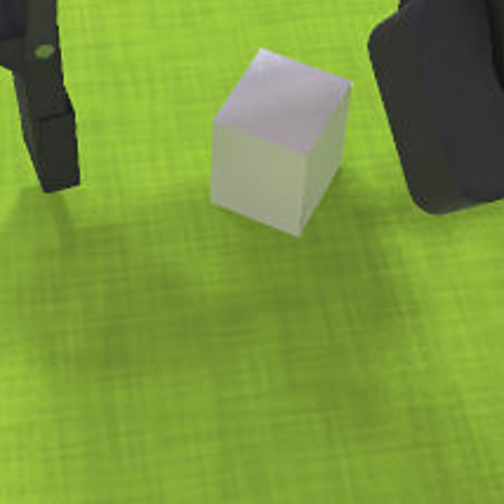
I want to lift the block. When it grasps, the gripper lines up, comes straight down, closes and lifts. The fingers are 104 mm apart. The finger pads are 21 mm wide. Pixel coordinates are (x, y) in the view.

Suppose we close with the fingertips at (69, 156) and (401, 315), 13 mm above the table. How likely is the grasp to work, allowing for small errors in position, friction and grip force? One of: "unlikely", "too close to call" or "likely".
unlikely
